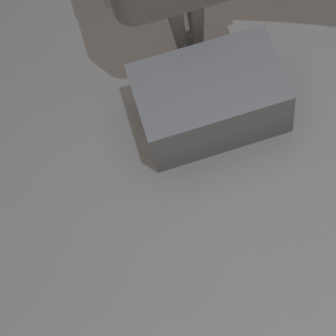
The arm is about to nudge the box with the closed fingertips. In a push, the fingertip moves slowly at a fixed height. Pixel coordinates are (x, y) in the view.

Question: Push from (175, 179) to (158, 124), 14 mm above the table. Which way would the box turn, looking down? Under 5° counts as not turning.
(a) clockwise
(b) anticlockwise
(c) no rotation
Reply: a

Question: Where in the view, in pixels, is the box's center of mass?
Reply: (211, 98)

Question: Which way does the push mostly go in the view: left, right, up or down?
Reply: up
